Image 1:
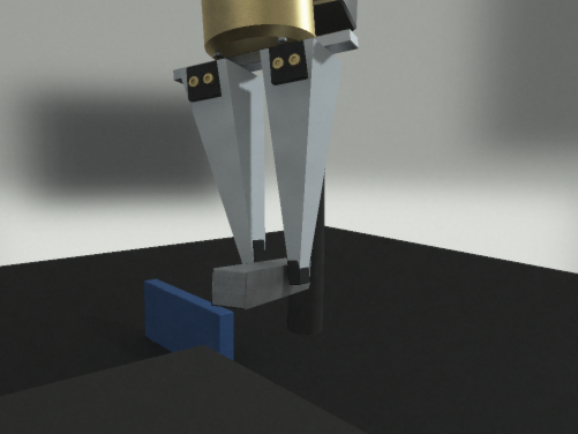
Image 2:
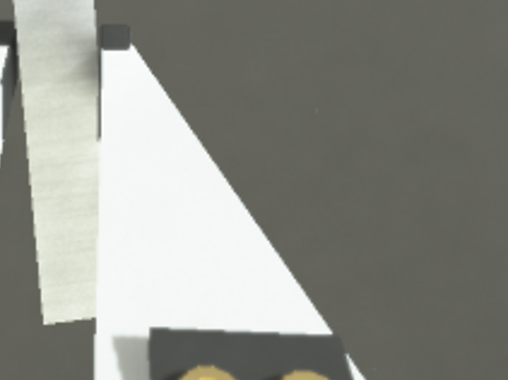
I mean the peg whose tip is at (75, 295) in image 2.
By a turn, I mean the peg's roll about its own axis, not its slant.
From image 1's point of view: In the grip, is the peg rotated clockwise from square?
Yes
